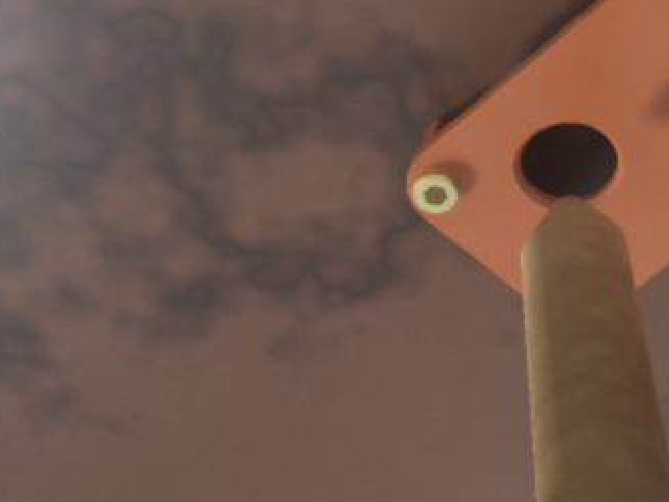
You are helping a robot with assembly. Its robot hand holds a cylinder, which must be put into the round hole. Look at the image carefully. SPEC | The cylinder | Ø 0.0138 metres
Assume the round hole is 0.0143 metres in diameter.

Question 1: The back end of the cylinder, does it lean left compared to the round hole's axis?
no
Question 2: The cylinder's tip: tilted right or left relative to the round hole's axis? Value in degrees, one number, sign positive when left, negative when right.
6
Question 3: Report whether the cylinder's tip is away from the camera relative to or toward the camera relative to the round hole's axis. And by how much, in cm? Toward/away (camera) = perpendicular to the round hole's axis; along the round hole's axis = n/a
toward, 0.10 cm
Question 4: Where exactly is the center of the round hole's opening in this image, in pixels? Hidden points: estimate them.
[569, 167]
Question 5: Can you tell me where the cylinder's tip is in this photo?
[568, 209]
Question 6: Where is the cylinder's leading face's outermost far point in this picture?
[568, 223]
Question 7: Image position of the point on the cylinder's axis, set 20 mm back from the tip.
[584, 326]
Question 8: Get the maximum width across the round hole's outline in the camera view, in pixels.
99 px
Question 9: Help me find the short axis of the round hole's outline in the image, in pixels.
81 px
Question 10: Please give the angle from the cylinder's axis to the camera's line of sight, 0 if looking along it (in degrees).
41 deg
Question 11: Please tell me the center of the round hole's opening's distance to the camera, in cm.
16.1 cm
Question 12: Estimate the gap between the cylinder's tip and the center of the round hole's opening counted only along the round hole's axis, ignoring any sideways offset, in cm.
1.01 cm
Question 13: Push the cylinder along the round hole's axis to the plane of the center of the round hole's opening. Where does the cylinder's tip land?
[570, 161]
